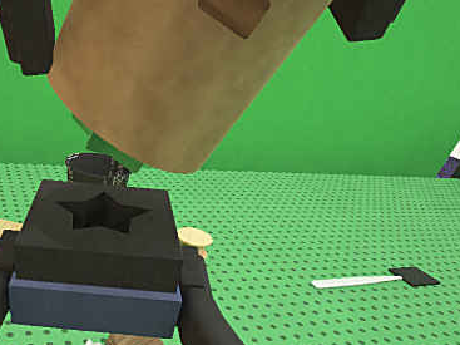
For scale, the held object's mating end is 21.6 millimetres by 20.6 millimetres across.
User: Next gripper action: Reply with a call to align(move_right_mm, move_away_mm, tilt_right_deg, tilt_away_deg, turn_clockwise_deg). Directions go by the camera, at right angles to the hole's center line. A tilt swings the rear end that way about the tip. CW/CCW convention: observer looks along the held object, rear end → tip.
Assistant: align(-0.3, -2.1, -25, 8, 6)
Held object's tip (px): (109, 144)
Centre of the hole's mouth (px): (102, 212)
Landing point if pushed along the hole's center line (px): (103, 209)
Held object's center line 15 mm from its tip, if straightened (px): (116, 73)
